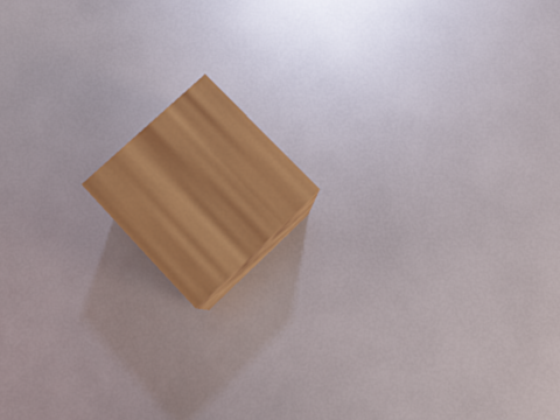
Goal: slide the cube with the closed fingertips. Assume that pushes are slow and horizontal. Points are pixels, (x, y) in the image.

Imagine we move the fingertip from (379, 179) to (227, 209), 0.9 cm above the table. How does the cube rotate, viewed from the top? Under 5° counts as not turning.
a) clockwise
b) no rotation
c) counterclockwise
a
